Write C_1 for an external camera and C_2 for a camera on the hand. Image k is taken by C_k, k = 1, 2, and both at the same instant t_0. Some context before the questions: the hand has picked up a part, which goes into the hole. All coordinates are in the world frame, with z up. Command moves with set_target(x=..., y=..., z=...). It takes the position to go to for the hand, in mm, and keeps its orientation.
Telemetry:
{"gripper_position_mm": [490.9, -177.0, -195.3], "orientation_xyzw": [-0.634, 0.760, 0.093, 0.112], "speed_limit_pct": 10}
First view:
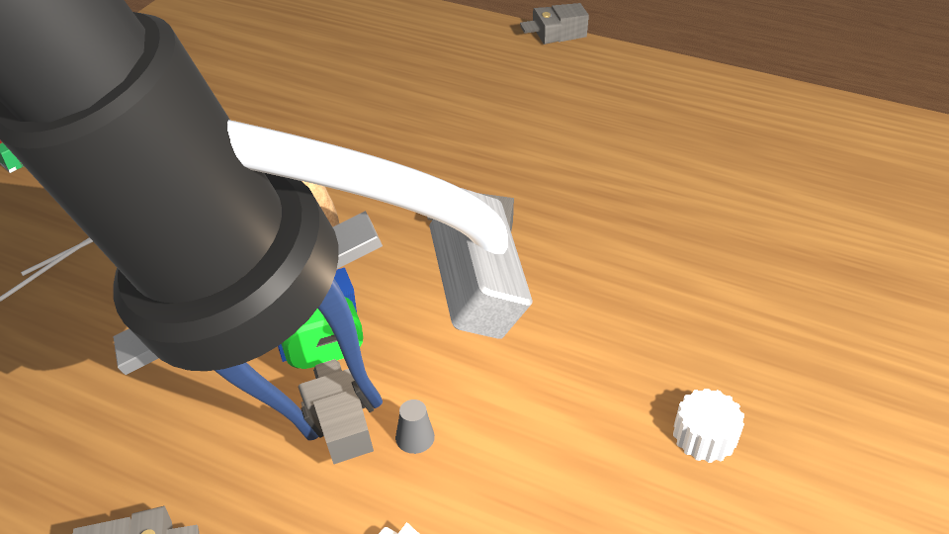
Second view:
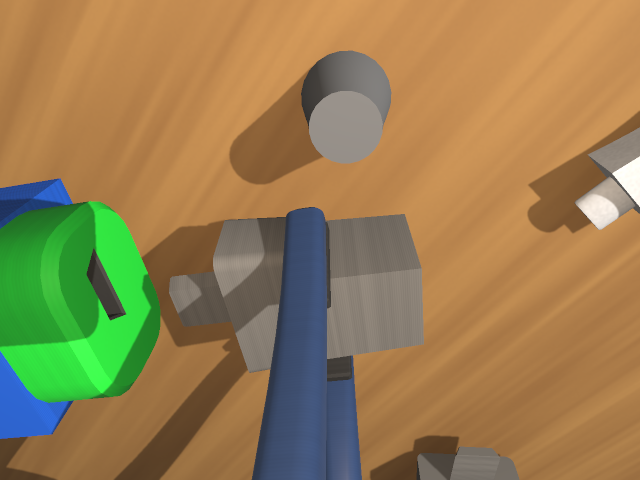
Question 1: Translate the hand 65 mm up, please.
set_target(x=490.9, y=-177.0, z=-130.3)
